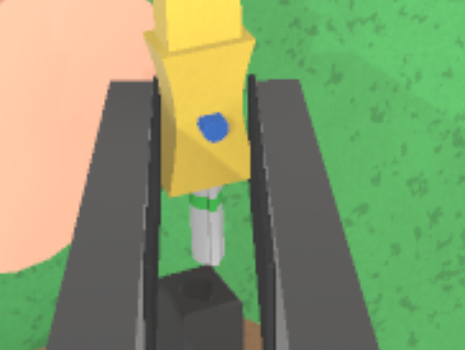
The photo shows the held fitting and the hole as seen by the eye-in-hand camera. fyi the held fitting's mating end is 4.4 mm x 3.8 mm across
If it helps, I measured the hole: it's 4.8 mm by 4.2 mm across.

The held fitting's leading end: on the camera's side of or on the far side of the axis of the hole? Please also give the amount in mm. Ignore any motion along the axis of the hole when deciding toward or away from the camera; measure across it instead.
0 mm
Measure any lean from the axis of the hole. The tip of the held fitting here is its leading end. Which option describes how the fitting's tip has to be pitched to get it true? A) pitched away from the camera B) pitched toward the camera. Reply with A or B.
B
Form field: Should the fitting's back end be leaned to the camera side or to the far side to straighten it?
The back end should be leaned 2° to the far side.
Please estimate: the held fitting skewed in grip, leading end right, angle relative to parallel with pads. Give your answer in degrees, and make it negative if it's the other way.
2
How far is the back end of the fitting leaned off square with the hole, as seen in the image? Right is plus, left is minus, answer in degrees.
-2°
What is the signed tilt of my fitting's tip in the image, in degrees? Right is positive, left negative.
2°
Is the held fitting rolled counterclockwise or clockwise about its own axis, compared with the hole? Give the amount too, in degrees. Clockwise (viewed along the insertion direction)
Can't tell exactly from this view: somewhere between 15° clockwise and 13° counterclockwise. A closer look or another angle would help.
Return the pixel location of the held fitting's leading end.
[208, 254]
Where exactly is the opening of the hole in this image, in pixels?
[197, 288]
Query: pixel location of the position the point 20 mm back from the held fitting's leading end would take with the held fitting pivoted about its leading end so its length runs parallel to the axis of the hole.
[207, 95]
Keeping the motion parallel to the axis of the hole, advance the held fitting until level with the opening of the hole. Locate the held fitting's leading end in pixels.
[208, 290]
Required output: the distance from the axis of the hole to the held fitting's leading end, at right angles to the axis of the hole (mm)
1
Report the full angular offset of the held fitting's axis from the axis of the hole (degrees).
3
